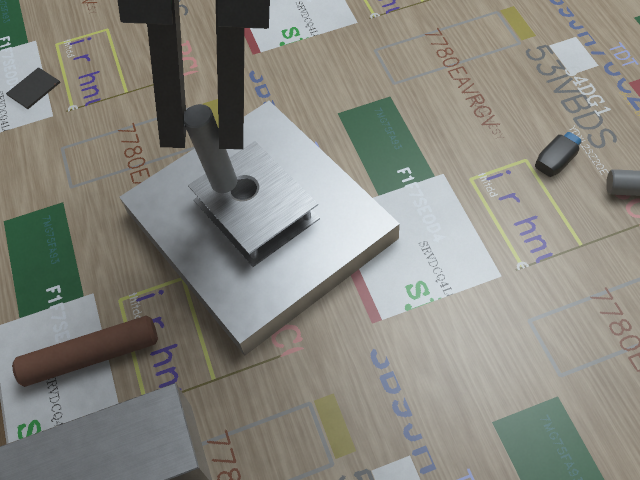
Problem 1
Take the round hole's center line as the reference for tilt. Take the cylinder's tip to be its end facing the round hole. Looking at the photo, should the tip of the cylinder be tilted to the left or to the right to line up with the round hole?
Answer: To the left.

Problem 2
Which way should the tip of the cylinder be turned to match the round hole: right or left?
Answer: Left

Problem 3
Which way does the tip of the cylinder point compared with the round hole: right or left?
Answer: Right

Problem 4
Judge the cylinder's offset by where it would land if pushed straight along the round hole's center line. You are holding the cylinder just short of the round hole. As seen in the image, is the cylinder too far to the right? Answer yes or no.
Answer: No

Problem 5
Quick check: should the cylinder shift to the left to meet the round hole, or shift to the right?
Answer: It should shift to the right.

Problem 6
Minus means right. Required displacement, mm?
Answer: -10.1 mm
